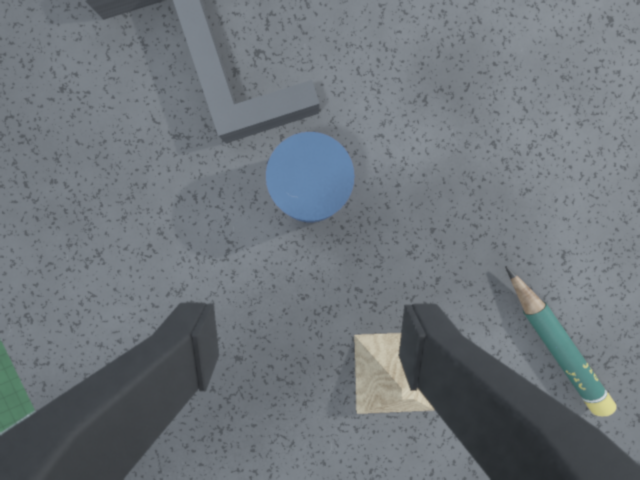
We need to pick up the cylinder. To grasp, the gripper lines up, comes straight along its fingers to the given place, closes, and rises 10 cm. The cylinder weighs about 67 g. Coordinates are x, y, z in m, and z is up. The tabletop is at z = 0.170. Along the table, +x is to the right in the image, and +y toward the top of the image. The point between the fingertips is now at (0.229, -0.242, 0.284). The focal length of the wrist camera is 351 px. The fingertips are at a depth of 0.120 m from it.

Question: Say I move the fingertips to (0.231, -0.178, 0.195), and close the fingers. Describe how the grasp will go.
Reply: It's held firmly, and lifts cleanly.
